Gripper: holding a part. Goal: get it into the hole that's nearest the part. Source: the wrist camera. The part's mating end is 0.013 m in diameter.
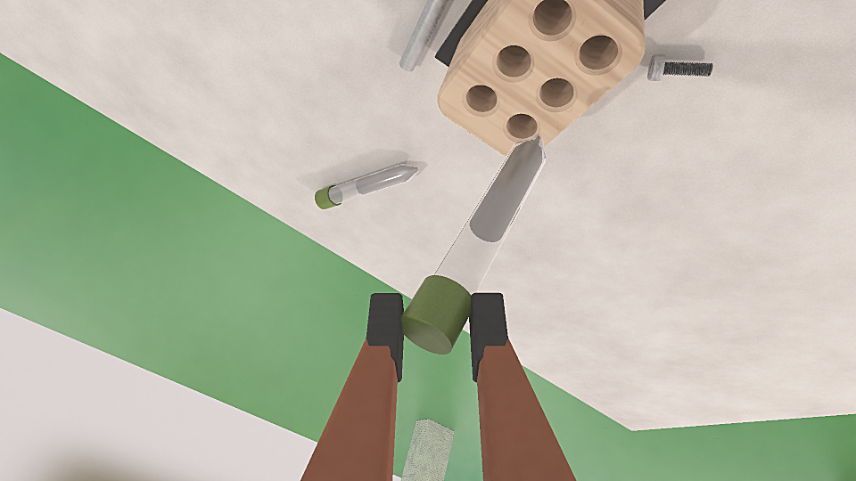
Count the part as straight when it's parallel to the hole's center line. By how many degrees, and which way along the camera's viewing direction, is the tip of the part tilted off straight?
3.3° away from the camera
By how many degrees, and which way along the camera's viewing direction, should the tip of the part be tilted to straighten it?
3.3° toward the camera
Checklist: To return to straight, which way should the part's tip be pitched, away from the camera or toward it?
The tip should be pitched 3.3° toward the camera.
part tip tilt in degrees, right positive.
12.4
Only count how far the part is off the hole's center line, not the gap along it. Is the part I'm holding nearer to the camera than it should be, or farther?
It's nearer than it should be.
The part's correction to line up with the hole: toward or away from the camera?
Away
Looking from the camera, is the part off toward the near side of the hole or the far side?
Near side
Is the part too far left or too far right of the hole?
left
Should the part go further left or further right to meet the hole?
right
